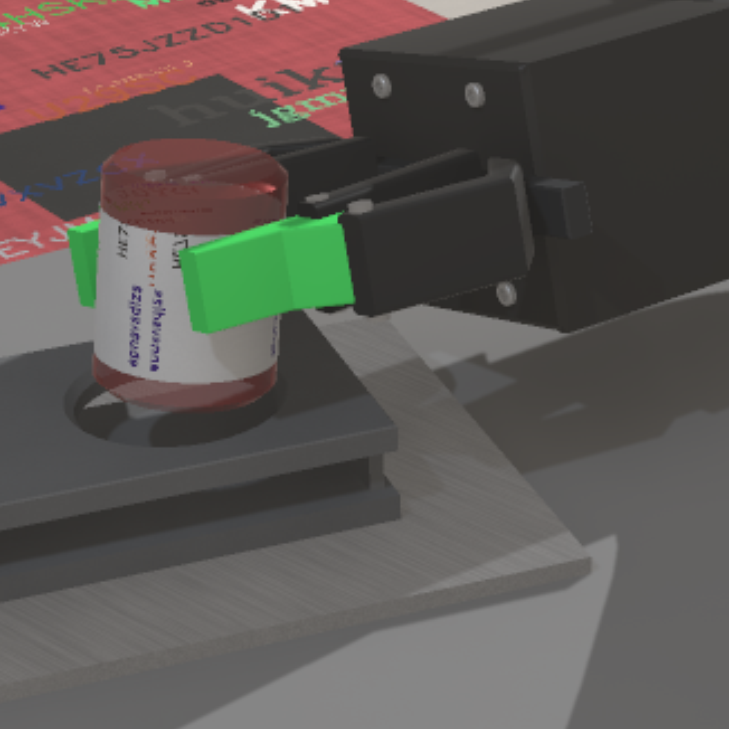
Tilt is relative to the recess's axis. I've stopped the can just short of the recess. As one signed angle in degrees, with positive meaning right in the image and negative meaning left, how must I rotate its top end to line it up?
-6°

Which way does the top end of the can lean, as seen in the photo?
Right

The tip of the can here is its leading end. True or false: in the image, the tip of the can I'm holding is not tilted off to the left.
False

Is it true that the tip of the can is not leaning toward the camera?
No

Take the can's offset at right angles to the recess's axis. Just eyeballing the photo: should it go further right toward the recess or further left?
It should go further left.

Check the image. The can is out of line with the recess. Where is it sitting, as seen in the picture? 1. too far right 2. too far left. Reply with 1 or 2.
1

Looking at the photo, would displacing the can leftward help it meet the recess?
Yes

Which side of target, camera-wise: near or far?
Near.
